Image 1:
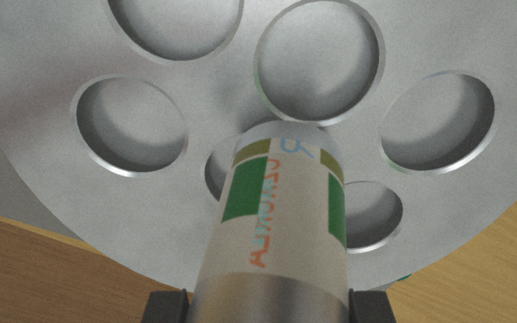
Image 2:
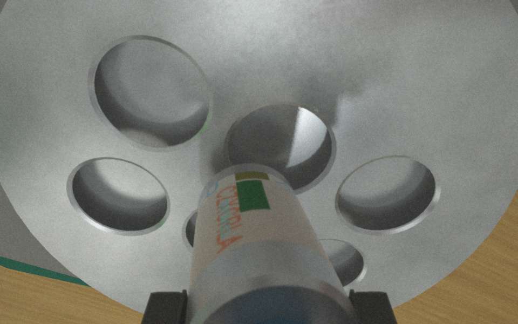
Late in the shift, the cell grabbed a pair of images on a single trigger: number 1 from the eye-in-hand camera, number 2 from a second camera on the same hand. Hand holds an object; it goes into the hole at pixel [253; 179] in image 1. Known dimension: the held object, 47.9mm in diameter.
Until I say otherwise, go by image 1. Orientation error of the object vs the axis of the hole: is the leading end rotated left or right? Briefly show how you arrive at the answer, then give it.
Leading end at (287, 159)
50 mm back along its center line: (274, 264)
If it were straight, that would be at (296, 245)
The difference has a component of 21.7 px left
At about 3.04 px/mm, that's 21.7 / 3.04 = 7.1 mm
Its back end leans asin(7.1 / 50) = 8° that way, so its leading end points right
Answer: Right
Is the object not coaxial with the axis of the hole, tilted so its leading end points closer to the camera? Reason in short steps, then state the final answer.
Leading end at (287, 159)
50 mm back along its center line: (274, 264)
If it were straight, that would be at (296, 245)
The difference has a component of 22.6 px farther from the camera
At about 2.06 px/mm, that's 22.6 / 2.06 = 11.0 mm
Its back end leans asin(11.0 / 50) = 13° that way, so its leading end points closer to the camera
Answer: Yes
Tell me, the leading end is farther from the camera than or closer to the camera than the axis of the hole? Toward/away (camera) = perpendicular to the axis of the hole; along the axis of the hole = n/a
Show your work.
Image 1: leading end at (287, 159), hole at (253, 179)
Image 2: leading end at (247, 207), hole at (279, 153)
Let g be the gap along the axis, d the offset away from image 1's camera, and s the offset to the right in image 1
s ≈ 16.5 mm
In image 1 it looks -9.4 mm out along the axis: 0.6 g + 0.8 d - 0.06 s = -9.4
In image 2 it looks 25.1 mm out along the axis: 0.53 g - 0.85 d - 0.05 s = 25.1
Solving: g = 14.6 mm, d = -21.4 mm
Answer: Closer
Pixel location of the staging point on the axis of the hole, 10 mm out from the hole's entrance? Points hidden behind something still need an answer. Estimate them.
(252, 191)
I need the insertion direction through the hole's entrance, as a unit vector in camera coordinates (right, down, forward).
[0.01, -0.55, 0.83]
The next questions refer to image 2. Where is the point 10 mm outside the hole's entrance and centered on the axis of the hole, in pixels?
(280, 165)
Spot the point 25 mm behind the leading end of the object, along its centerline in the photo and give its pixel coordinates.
(252, 235)
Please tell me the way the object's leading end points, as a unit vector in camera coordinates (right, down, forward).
[-0.12, -0.34, 0.93]
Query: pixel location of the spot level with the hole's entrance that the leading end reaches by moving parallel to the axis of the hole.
(248, 188)
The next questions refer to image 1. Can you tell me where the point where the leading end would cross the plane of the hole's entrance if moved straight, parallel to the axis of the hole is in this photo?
(285, 142)
